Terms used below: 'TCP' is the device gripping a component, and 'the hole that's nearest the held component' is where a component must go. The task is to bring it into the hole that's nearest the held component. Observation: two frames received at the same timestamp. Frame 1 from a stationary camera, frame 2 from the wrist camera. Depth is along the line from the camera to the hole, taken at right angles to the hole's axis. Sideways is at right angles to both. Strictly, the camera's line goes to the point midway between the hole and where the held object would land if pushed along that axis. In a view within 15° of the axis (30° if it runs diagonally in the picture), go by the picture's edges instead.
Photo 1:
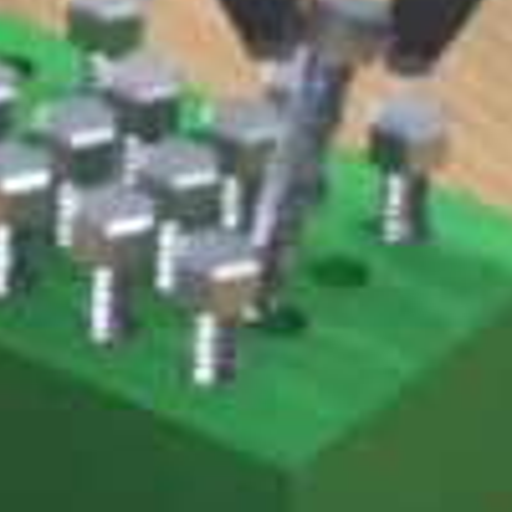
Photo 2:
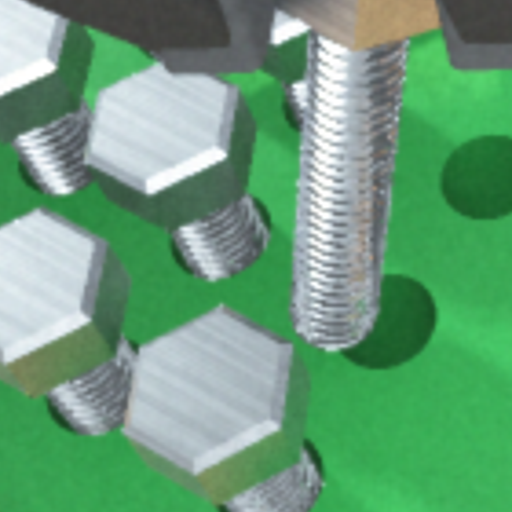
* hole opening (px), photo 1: [277, 320]
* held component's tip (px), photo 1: [249, 306]
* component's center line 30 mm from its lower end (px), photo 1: [327, 75]
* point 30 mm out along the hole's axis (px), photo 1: [291, 94]
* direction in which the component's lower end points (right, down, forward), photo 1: [-0.27, 0.91, 0.30]
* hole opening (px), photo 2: [385, 321]
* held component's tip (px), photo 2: [333, 316]
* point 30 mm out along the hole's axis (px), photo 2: [289, 91]
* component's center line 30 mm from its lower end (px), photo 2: [360, 25]
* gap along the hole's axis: 1.8 mm
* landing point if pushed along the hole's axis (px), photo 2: [338, 327]
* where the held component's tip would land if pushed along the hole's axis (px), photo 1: [248, 319]

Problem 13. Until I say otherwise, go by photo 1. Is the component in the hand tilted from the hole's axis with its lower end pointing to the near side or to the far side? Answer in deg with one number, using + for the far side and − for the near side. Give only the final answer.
-8

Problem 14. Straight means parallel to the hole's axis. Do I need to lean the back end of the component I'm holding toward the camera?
Yes.

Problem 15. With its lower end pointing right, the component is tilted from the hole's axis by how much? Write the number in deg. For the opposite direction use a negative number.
-14

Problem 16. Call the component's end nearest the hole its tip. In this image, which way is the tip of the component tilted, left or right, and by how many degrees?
Left, 14 degrees
